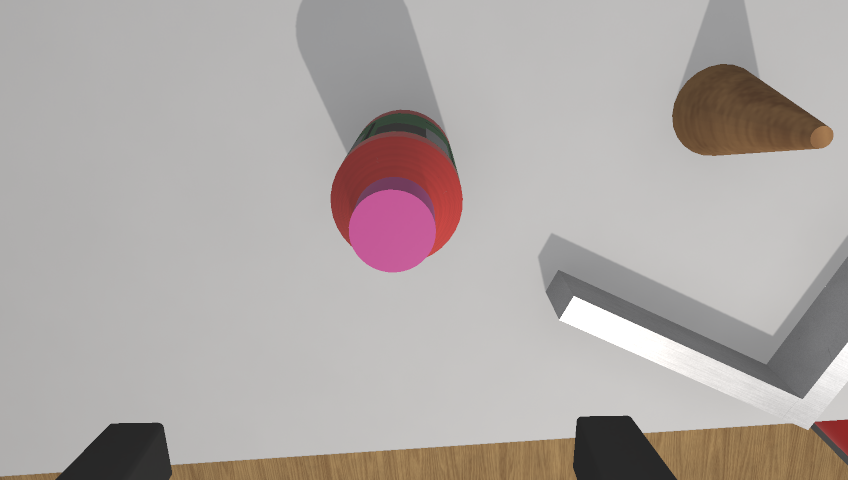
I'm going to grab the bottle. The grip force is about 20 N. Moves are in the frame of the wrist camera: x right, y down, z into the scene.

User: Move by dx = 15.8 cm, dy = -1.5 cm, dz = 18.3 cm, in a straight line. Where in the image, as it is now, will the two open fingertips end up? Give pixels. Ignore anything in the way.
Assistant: (656, 285) and (804, 283)

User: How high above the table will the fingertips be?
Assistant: 3.5 cm

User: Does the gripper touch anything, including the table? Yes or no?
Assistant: No

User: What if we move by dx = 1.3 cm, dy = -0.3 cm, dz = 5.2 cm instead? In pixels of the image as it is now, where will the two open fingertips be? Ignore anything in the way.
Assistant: (303, 370) and (575, 366)
